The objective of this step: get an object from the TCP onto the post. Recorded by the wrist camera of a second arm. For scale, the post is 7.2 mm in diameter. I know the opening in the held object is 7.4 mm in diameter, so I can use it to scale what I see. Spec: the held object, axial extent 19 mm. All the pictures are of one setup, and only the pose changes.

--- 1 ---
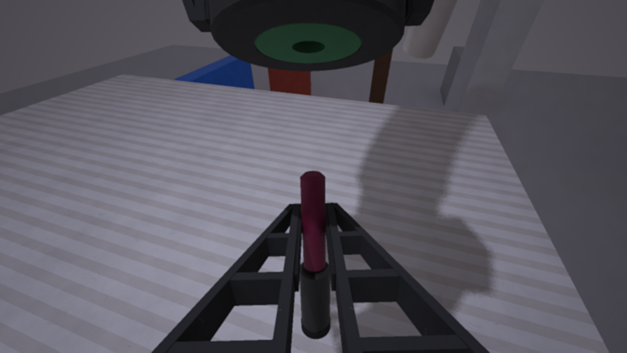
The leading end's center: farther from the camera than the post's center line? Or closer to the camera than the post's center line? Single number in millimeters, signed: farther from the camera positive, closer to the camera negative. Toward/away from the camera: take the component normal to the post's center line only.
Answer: -3.6

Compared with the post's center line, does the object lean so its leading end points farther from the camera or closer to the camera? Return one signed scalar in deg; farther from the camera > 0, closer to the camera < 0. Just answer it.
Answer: -11.3
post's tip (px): (312, 173)
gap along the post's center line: 31.3 mm

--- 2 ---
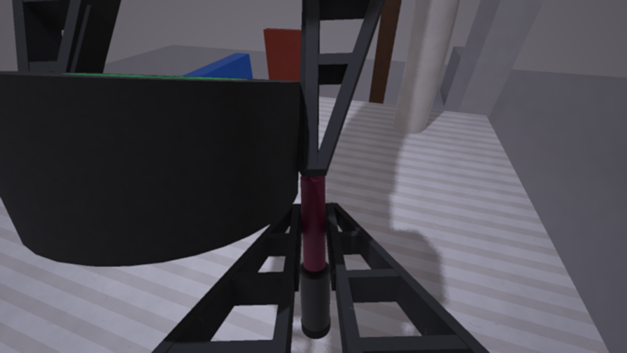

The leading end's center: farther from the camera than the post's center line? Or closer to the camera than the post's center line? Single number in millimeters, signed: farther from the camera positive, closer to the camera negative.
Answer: -18.6

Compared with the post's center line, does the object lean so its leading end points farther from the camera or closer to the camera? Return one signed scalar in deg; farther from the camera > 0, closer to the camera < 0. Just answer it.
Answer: 2.6
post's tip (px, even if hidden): (312, 173)
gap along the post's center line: 5.3 mm

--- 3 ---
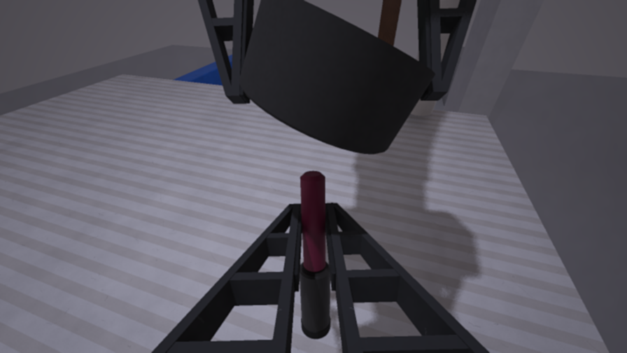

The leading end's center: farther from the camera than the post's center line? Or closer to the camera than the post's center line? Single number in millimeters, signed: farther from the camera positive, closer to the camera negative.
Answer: 0.5

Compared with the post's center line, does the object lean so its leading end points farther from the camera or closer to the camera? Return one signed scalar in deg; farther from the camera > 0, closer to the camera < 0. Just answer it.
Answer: 10.3
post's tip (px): (312, 173)
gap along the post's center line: 16.6 mm

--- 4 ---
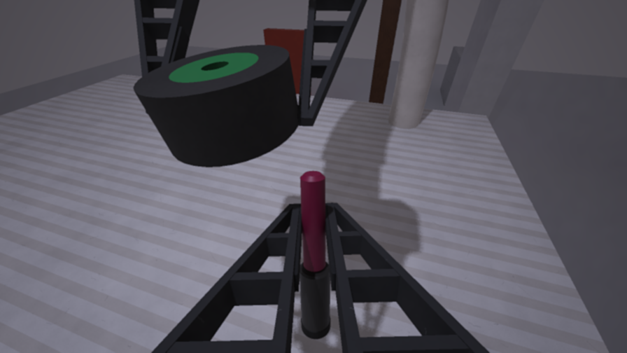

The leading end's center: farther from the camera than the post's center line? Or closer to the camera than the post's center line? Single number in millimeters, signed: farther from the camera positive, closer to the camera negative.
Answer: 17.8

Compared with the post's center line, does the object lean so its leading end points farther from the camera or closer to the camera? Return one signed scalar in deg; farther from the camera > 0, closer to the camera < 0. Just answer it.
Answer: 19.4
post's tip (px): (312, 173)
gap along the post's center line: 10.7 mm

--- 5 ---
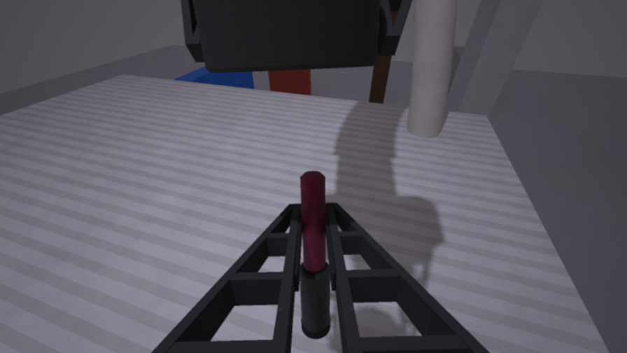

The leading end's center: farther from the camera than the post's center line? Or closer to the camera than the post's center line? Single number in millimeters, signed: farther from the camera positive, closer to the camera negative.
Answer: 1.8

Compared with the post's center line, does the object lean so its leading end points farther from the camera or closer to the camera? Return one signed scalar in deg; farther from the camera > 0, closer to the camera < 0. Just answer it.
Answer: 4.2
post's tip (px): (312, 173)
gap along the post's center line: 27.1 mm

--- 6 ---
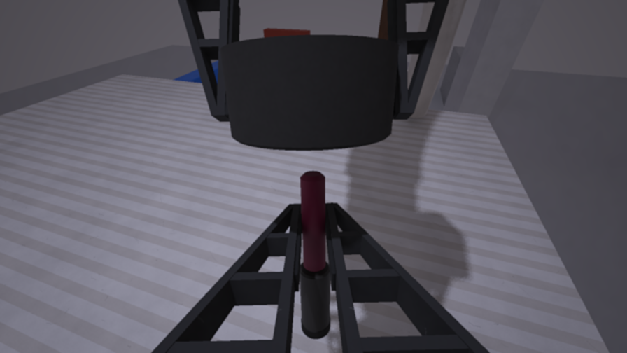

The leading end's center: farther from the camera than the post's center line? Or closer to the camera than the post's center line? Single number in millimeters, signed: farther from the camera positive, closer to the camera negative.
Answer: 0.0

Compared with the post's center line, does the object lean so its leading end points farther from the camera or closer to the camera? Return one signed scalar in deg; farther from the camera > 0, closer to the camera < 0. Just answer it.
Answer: 0.0
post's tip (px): (312, 173)
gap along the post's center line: 11.3 mm

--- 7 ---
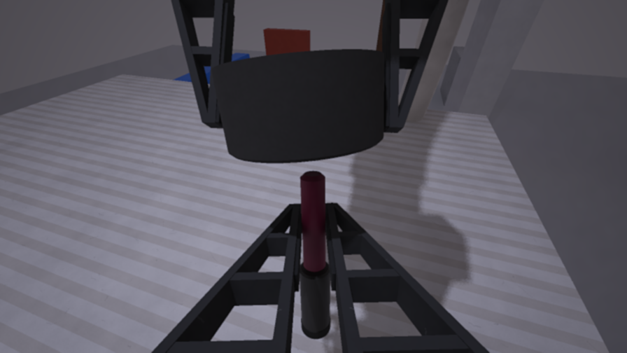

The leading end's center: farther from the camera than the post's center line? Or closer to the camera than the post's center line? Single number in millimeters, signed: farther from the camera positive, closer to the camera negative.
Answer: 0.6

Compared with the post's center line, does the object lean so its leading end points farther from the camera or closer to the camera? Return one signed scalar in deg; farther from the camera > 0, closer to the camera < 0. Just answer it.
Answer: -0.8
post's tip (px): (312, 173)
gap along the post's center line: 8.7 mm

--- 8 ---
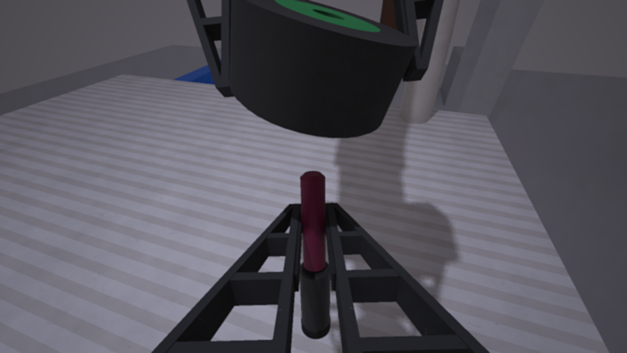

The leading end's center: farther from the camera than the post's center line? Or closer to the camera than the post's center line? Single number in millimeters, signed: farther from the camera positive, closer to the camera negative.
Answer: 4.0

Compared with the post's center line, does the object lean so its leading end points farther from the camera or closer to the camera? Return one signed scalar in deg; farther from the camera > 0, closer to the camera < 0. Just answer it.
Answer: 20.2
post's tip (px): (312, 173)
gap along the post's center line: 20.1 mm
